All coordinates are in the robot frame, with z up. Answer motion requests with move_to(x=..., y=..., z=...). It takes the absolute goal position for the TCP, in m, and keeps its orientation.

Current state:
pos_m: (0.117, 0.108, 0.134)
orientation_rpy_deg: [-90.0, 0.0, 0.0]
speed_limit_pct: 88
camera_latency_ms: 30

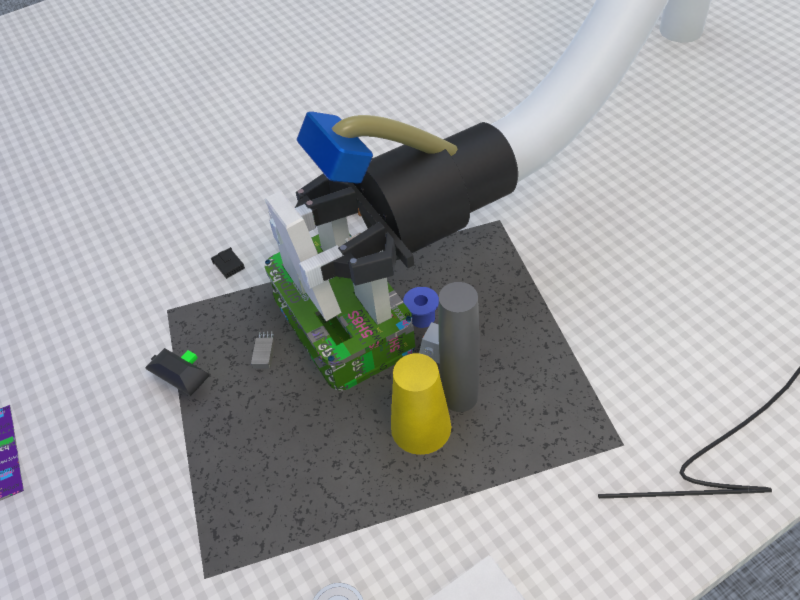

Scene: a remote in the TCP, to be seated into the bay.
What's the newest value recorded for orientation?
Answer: [-90.0, 0.0, 0.0]
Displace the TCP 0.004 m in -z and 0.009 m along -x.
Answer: move_to(x=0.108, y=0.108, z=0.130)
